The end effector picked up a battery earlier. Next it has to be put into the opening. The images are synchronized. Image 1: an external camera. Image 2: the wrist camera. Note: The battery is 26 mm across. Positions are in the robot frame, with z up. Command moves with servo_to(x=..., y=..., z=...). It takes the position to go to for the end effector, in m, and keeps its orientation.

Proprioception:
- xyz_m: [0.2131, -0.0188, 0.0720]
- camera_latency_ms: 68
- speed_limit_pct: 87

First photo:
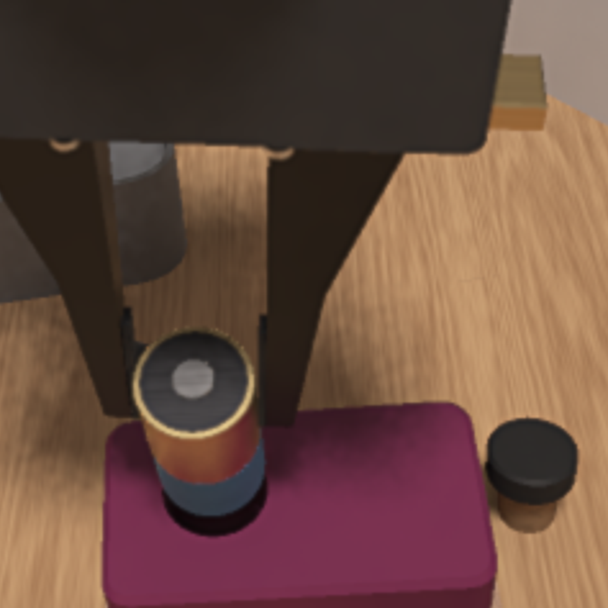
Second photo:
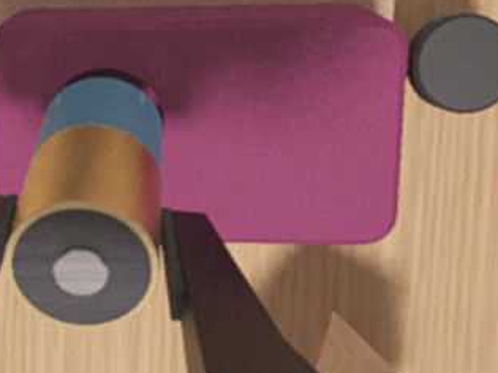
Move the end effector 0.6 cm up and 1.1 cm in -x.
servo_to(x=0.2021, y=-0.0188, z=0.0780)
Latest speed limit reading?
87%
